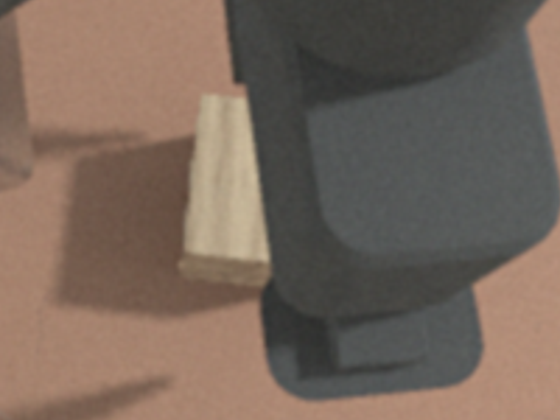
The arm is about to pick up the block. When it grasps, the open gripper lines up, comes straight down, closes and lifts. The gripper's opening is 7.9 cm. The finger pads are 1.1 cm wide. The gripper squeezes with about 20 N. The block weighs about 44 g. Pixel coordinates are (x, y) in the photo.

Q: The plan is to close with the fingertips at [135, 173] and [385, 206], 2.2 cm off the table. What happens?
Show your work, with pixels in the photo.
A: Way in: clear.
The fingers overlap it by 1.5 cm from their tips.
Width at the pads: 3.9 cm
Once gripped, the pads press on it head-on.
Weight: about 44 g
Center of mass: [251, 195], 0.2 cm horizontally from the middle of where it's gripped
The pads can hold that.
Answer: It's held firmly, and lifts cleanly.
